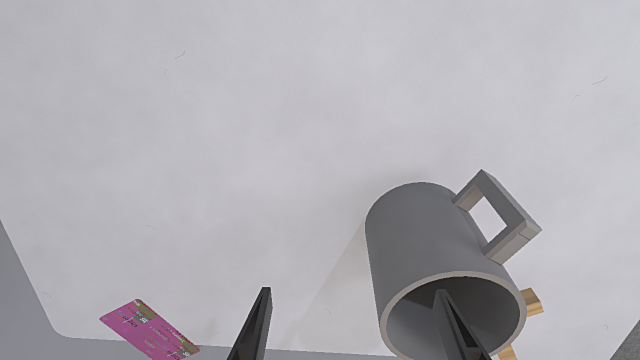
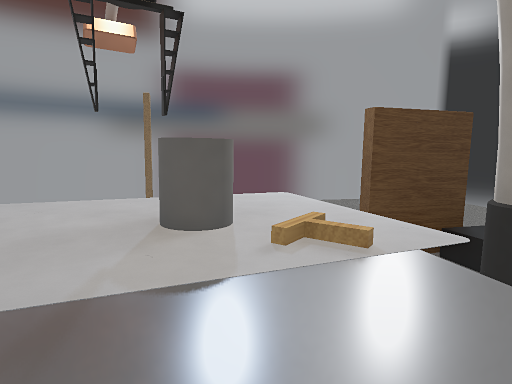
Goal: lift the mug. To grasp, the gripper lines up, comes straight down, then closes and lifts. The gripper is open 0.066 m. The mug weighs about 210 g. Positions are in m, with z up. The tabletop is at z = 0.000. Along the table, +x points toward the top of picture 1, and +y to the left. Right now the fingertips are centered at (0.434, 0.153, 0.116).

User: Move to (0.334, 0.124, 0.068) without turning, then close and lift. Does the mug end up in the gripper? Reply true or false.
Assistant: false
